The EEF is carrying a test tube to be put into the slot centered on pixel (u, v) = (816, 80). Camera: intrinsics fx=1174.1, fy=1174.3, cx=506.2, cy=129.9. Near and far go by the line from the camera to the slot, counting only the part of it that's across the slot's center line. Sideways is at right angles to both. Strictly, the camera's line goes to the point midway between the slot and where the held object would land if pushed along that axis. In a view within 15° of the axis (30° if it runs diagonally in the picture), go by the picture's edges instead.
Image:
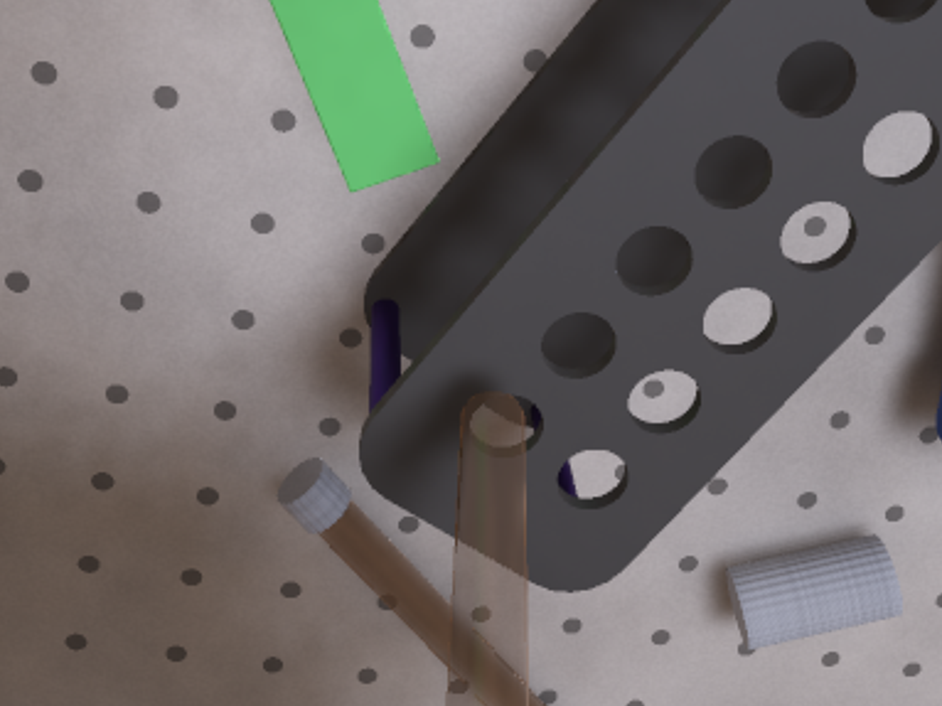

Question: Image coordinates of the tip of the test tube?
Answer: x=492, y=412

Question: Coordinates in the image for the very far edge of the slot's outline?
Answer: x=829, y=114

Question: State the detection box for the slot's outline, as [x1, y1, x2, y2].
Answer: [776, 40, 856, 118]

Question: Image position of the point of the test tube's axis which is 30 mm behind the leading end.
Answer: x=489, y=601

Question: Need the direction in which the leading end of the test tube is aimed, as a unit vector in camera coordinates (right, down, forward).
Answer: [0.00, -0.50, 0.87]

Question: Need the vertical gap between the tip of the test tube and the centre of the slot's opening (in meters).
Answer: 0.0071 m

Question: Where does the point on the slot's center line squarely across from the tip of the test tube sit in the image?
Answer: x=836, y=98

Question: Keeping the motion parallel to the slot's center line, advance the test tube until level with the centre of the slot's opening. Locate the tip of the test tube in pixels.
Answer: x=488, y=382

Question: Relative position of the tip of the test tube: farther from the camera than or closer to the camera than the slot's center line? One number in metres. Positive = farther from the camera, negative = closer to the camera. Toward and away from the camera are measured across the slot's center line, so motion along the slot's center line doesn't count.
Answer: 0.0210

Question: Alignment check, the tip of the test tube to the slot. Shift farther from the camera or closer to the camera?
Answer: closer

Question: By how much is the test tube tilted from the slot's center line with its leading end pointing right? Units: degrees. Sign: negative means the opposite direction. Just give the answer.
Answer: 9

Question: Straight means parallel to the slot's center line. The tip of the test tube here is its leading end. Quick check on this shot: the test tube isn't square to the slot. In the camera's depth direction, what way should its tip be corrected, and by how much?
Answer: Away from the camera, 6°

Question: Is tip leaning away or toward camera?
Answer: toward
